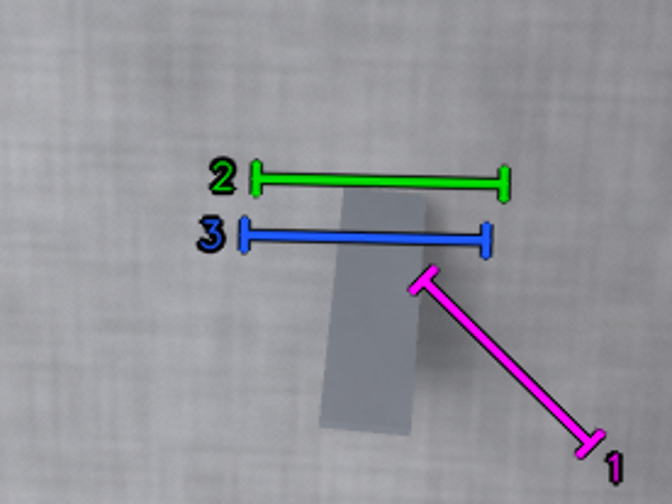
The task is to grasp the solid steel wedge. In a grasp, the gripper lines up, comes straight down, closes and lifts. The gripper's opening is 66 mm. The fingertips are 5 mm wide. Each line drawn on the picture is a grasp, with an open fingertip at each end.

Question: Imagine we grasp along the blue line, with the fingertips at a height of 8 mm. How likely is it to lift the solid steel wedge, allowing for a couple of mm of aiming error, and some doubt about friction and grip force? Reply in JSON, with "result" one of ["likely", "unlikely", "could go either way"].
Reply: {"result": "likely"}
